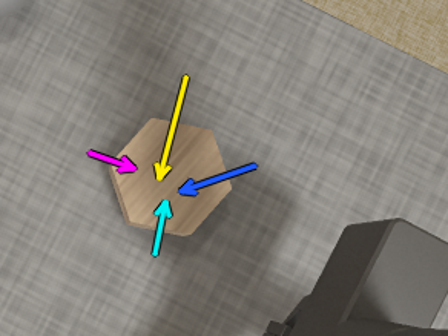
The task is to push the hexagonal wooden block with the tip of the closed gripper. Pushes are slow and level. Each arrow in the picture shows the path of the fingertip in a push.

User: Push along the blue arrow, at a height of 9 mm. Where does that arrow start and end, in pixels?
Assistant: From (254, 165) to (181, 191)

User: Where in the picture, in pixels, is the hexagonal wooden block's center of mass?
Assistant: (167, 178)

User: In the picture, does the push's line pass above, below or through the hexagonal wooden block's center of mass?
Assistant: Below it

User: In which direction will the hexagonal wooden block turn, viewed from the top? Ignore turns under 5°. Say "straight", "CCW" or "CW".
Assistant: CW
